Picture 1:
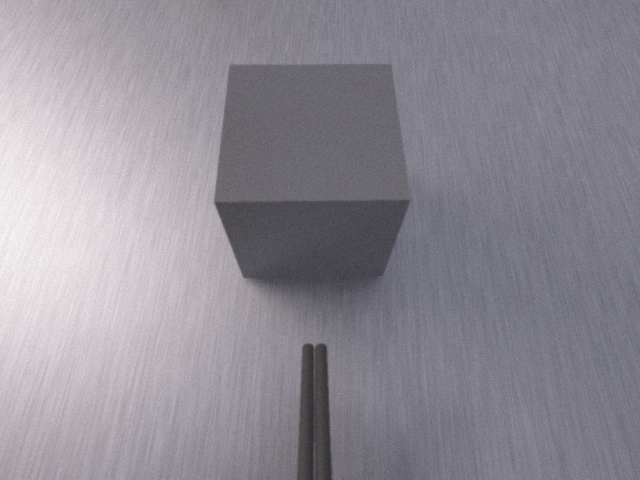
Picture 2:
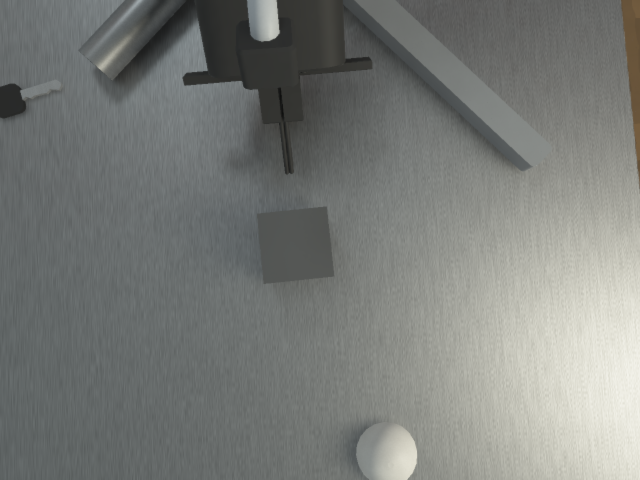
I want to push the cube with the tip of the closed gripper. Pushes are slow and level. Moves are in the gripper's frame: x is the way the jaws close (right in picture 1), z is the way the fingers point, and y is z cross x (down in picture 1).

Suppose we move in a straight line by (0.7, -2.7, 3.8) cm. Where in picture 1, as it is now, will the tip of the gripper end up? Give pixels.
(337, 218)

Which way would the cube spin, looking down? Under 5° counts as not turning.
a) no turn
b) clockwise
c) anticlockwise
c
